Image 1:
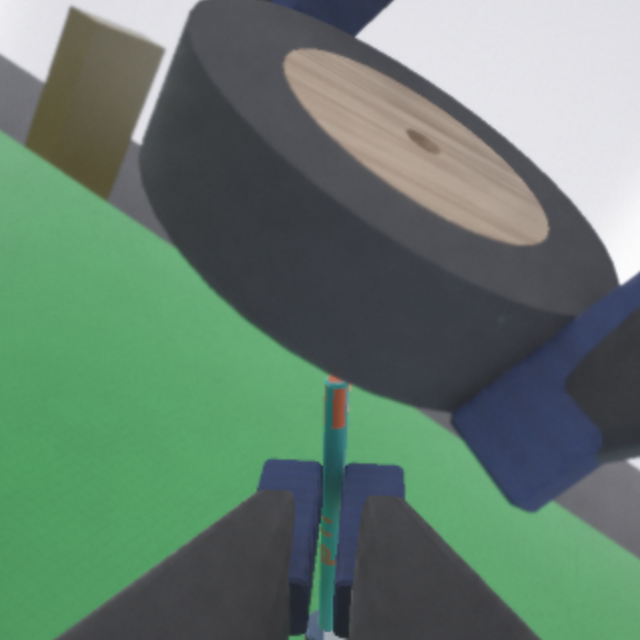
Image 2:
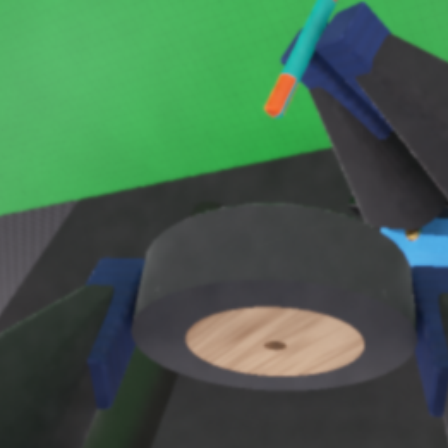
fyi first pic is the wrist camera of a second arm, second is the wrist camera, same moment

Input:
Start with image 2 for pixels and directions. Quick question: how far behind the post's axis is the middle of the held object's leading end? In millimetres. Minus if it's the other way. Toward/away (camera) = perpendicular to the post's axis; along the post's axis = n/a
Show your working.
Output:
Image 2: leading end at [278, 276], post at [273, 113]
Image 1: leading end at [355, 247], post at [337, 379]
Let g be the gap along the axis, d the offset away from image 2's camera, and s the offset to the right in image 2
s ≈ 14.3 mm
In image 2 it looks 27.5 mm out along the axis: 0.93 g + 0.38 d - 0.02 s = 27.5
In image 1 it looks 1.4 mm across the axis (right is positive): -0.91 d + 0.42 s = 1.4
Solving: g = 27.8 mm, d = 5.1 mm
Final answer: 5.1

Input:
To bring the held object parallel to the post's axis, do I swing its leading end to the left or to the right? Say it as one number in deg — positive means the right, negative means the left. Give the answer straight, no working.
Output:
17

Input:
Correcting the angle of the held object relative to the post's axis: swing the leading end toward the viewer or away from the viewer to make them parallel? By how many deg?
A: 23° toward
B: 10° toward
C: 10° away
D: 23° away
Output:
A
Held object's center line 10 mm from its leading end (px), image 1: [402, 174]
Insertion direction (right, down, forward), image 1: [-0.04, 0.83, 0.56]
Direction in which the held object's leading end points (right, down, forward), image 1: [-0.49, 0.65, 0.58]
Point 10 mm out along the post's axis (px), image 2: [252, 157]
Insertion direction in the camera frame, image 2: [0.39, -0.88, 0.27]
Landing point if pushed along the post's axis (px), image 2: [333, 152]
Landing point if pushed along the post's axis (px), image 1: [345, 439]
